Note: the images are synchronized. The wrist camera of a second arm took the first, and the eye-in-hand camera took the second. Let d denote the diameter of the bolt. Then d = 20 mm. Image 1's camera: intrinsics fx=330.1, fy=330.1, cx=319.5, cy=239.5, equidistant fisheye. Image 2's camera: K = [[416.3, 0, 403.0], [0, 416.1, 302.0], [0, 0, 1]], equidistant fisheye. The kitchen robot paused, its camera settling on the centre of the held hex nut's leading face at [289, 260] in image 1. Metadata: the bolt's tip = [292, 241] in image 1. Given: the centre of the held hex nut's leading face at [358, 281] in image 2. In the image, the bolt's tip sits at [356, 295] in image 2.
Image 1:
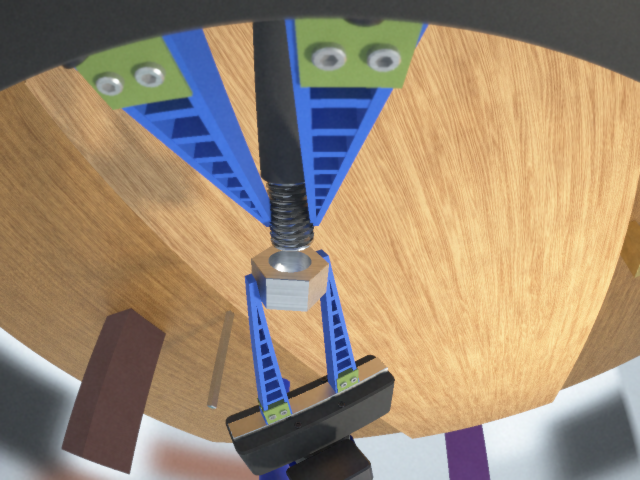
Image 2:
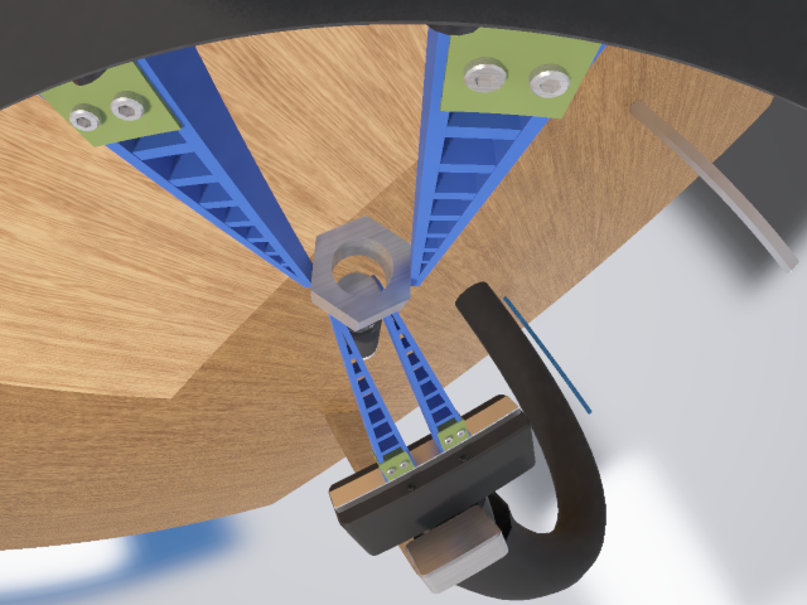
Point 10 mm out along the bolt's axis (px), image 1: [293, 259]
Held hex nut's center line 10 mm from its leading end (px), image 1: [289, 278]
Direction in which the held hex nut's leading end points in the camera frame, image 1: [0.08, -0.89, -0.45]
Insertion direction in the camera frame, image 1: [-0.01, -0.87, -0.49]
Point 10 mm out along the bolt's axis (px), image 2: [355, 288]
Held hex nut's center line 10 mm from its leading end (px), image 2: [360, 273]
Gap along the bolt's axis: 11 mm
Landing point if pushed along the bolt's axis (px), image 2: [359, 289]
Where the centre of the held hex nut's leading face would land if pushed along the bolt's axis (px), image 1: [288, 239]
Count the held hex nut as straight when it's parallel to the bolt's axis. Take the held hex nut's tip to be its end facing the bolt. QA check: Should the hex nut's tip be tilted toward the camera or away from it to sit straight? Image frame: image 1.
The tip should be tilted 2.1° toward the camera.
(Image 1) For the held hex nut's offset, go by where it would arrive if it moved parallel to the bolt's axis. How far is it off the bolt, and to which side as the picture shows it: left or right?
2 mm to the left
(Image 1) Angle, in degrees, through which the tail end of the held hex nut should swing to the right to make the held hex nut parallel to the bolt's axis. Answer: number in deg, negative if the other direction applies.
5.2
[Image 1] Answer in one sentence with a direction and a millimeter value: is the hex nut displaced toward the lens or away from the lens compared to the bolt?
It is displaced 2 mm away from the lens.
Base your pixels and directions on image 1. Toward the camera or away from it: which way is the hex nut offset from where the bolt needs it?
Away
